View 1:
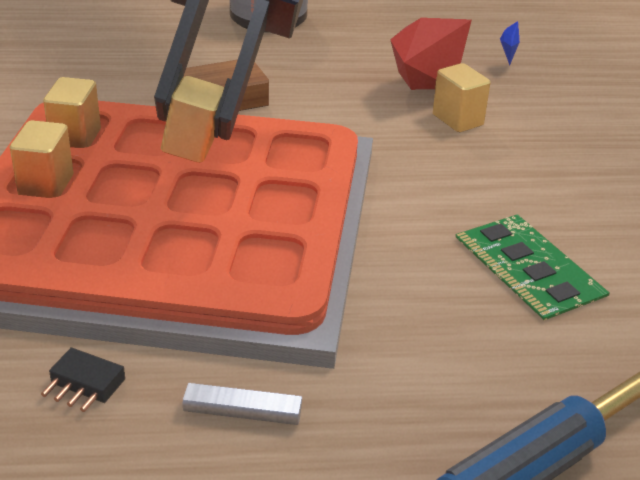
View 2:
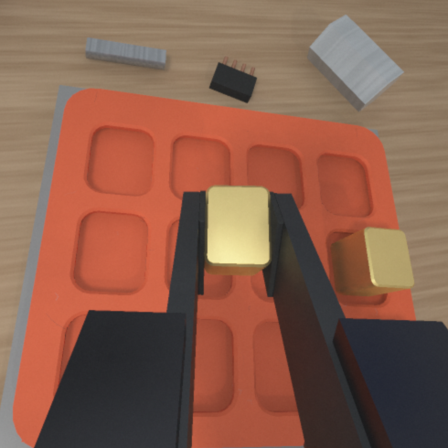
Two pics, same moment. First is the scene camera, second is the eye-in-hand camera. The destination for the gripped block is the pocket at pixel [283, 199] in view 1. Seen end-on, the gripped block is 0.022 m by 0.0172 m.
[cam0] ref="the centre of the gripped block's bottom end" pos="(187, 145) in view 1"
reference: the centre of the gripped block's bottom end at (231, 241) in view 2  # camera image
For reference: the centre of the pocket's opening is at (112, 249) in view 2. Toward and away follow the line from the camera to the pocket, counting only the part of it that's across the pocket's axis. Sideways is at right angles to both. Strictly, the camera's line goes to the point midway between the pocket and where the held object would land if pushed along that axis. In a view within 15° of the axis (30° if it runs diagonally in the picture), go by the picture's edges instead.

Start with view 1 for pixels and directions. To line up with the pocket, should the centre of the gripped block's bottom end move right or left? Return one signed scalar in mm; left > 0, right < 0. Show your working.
Lower end at (187, 145), pocket at (283, 199)
Gap along the axis ≈ 20.9 mm
Pushed straight in, it lands at (189, 190)
Its miss has a component of 94.1 px left
Scale that way ≈ 2.51 px/mm
Offset = 94.1 / 2.51 = 37.5 mm
Answer: -37.5
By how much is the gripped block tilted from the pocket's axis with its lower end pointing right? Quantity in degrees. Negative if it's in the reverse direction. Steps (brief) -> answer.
Lower end at (187, 145)
20 mm back along its center line: (197, 100)
If it were straight, that would be at (185, 100)
The difference has a component of 12.6 px right
At about 2.67 px/mm, that's 12.6 / 2.67 = 4.7 mm
Its rear end leans asin(4.7 / 20) = 14° that way, so its lower end points left
Answer: -14
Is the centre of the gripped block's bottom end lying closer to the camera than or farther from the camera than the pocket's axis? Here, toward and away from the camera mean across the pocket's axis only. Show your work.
View 1: lower end at (187, 145), pocket at (283, 199)
View 2: lower end at (231, 241), pocket at (112, 249)
Let g be the gap along the axis, d the offset away from view 1's camera, and s the offset to the right in view 1
s ≈ -37.5 mm
In view 1 it looks 20.2 mm out along the axis: 0.82 g + 0.57 d + 0.03 s = 20.2
In view 2 it looks 0.5 mm out along the axis: 0.24 g - 0.97 d - 0.07 s = 0.5
Solving: g = 20.9 mm, d = 7.4 mm
Answer: Farther
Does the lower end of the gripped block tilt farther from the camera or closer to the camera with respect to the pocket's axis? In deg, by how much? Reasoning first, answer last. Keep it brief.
If it were straight, the gripped block would be seen about 58° from end-on
It's seen about 61° from end-on
Its rear end leans 61 - 58 = 3° farther from the camera, so its lower end points closer to the camera
Answer: 3° closer
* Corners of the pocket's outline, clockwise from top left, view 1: (259, 176), (319, 182), (309, 224), (245, 217)
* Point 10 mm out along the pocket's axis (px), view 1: (284, 178)
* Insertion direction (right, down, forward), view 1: [-0.04, 0.80, 0.60]
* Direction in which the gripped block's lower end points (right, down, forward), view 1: [-0.27, 0.80, 0.53]
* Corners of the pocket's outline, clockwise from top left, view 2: (81, 208), (149, 214), (144, 293), (70, 289)
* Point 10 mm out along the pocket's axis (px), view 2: (112, 242)
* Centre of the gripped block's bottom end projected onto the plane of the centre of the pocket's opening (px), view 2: (215, 256)
